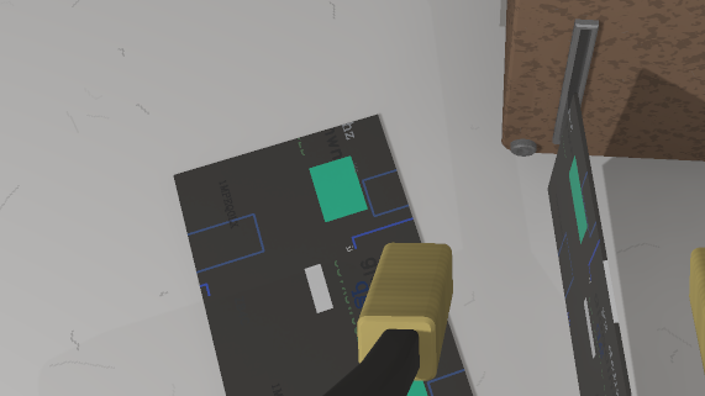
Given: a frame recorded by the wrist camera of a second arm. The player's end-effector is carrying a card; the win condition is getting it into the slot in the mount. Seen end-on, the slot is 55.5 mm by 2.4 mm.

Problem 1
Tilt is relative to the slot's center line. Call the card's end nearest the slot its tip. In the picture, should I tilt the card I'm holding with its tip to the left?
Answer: No
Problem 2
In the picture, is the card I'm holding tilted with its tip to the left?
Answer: Yes
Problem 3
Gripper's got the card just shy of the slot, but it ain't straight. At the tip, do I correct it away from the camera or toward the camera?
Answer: Away
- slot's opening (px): (573, 91)
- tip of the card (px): (561, 144)
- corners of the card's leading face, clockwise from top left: (572, 95), (577, 95), (551, 185), (547, 185)
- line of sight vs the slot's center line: 63°
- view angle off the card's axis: 68°
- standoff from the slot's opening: 13 mm
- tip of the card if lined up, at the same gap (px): (573, 143)
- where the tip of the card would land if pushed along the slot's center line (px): (561, 92)
